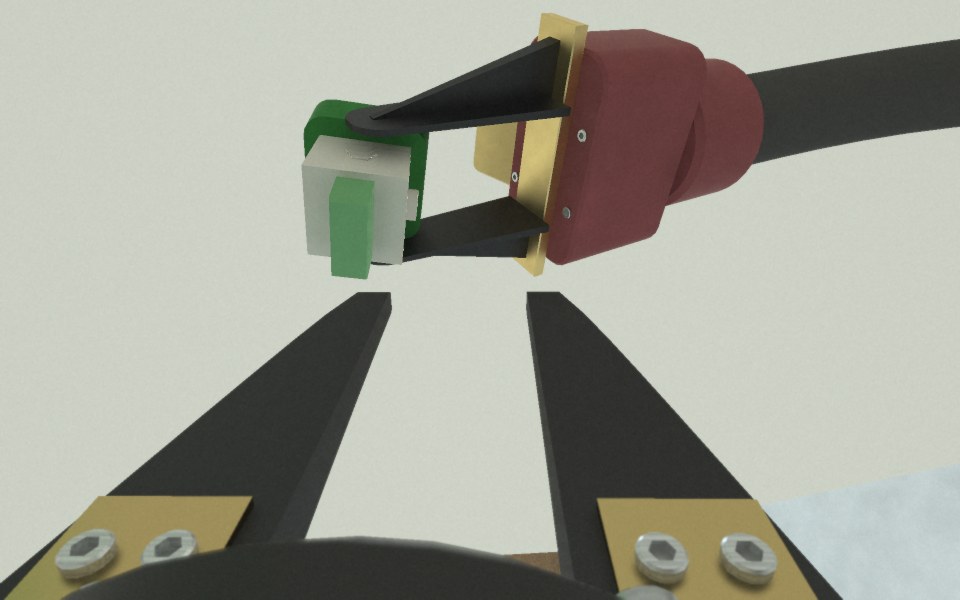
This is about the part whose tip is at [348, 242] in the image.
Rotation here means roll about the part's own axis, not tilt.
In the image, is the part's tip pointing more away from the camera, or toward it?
toward
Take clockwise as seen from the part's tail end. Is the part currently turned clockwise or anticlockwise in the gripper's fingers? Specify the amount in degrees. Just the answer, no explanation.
4.1 deg anticlockwise
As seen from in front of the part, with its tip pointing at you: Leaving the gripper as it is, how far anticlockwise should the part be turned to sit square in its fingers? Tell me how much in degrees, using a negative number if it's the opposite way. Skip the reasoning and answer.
+4.1
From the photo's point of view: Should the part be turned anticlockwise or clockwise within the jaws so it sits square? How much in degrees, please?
4.1 deg anticlockwise
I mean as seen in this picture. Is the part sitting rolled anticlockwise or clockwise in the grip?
clockwise
